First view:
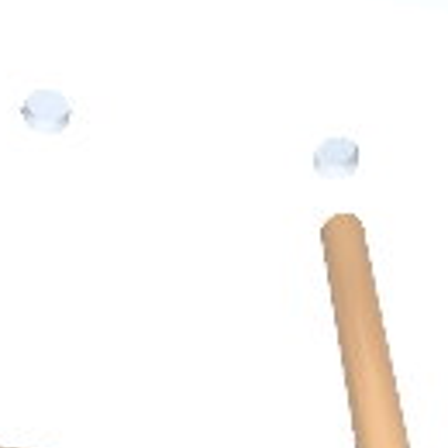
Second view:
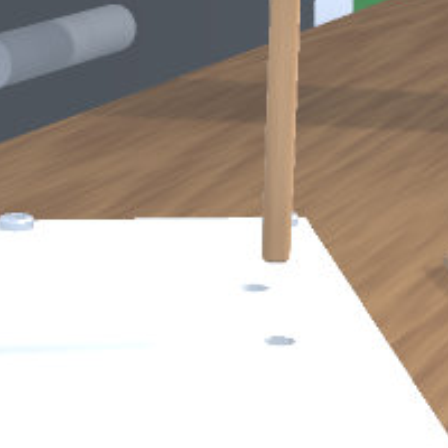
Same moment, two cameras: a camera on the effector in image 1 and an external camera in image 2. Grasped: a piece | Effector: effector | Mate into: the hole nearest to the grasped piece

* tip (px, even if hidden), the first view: (341, 230)
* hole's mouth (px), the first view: (336, 158)
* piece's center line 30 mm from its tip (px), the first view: (378, 423)
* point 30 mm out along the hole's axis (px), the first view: (367, 327)
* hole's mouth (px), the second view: (279, 341)
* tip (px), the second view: (275, 260)
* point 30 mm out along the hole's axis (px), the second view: (285, 147)
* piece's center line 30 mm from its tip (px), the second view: (283, 62)
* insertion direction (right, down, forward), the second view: [0.01, 0.95, 0.31]
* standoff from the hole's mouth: 12.6 mm
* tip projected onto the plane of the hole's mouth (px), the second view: (273, 340)
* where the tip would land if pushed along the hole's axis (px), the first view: (330, 165)
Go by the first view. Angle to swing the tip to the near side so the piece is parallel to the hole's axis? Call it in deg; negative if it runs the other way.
0
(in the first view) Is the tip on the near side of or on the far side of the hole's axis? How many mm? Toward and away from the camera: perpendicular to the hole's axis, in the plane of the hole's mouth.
far side, 0.6 mm
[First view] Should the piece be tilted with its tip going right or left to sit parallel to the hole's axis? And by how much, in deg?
0°
